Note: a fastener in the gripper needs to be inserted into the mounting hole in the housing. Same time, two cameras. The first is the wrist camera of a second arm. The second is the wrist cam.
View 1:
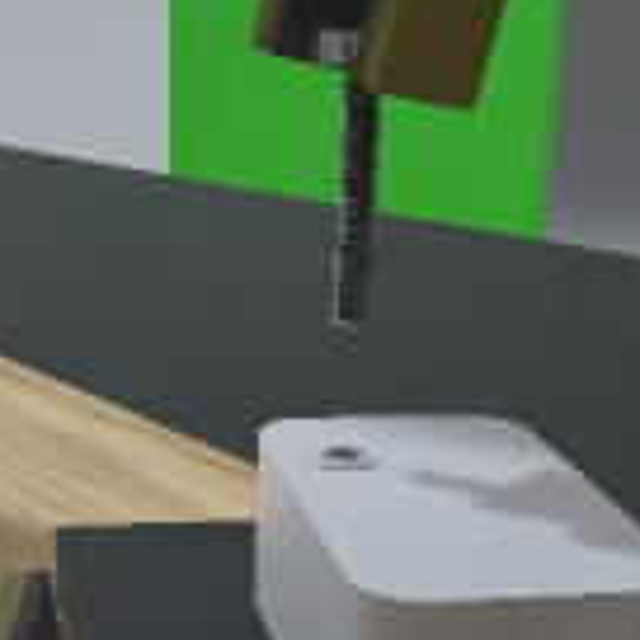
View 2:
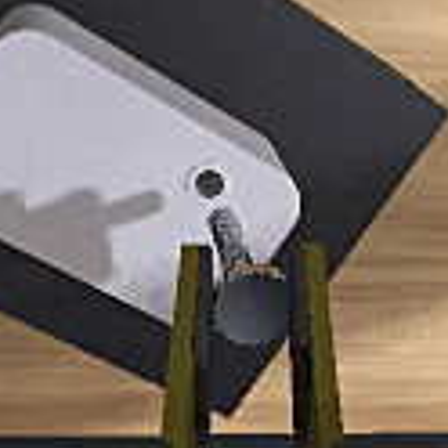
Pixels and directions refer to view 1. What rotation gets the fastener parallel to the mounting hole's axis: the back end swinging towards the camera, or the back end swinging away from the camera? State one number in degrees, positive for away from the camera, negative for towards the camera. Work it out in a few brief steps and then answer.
If it were straight, the fastener would be seen about 77° from end-on
It's seen about 77° from end-on
Its back end leans 77 - 77 = 0°
So: 0

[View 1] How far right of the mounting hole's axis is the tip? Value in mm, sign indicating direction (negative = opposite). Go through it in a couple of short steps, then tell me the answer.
Tip at (352, 322), mounting hole at (344, 453)
Gap along the axis ≈ 20.2 mm
Pushed straight in, it lands at (345, 453)
Its miss has a component of 1.3 px right
Scale that way ≈ 6.53 px/mm
Offset = 1.3 / 6.53 = 0.2 mm
So: 0.2
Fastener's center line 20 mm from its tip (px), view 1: (359, 183)
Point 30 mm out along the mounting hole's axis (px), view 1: (354, 255)
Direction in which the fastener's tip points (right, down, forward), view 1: [-0.05, 0.91, 0.40]
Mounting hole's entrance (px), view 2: (209, 184)
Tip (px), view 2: (221, 219)
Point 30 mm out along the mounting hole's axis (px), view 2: (228, 237)
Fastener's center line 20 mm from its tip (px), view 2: (236, 260)
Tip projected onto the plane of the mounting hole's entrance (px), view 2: (209, 185)
